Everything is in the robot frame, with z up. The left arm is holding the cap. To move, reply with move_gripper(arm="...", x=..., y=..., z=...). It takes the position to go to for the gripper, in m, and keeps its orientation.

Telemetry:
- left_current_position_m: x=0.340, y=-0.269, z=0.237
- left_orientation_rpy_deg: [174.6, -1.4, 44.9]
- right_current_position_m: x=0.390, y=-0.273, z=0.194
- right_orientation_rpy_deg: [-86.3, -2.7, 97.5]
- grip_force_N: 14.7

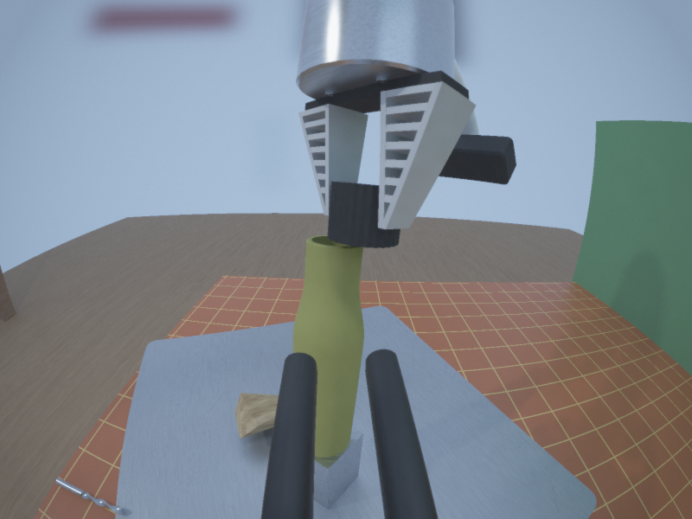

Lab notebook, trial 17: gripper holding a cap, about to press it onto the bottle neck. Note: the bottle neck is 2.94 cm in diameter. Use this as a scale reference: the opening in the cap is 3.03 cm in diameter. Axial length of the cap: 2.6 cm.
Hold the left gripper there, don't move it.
move_gripper(arm="left", x=0.340, y=-0.269, z=0.237)
